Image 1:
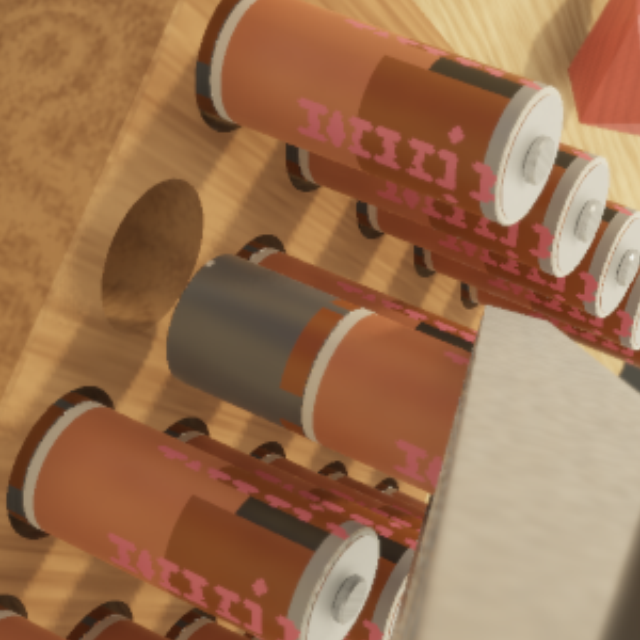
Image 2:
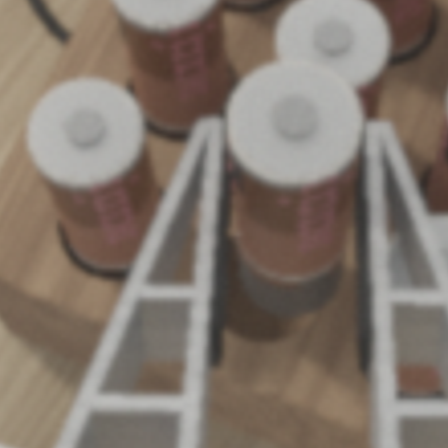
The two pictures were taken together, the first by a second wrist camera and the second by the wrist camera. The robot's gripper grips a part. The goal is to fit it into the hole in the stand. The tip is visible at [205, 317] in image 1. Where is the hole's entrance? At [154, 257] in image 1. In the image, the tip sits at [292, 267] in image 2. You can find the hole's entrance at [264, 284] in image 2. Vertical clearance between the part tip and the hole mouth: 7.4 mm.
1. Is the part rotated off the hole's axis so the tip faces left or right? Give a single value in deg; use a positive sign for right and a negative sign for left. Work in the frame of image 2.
-0.3
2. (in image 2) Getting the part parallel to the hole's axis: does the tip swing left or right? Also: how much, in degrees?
Right, 0.3 degrees
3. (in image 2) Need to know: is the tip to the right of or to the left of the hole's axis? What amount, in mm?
Right, 4.0 mm
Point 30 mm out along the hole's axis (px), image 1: [401, 360]
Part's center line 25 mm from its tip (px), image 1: [412, 406]
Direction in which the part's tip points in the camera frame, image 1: [-0.88, -0.37, 0.31]
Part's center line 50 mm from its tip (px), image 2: [294, 119]
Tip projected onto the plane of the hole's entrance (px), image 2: [292, 284]
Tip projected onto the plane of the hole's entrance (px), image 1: [147, 292]
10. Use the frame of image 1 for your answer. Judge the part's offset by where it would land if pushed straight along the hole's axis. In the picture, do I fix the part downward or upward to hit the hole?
Fix it upward in the picture.
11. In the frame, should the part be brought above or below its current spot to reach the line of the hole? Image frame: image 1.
Above
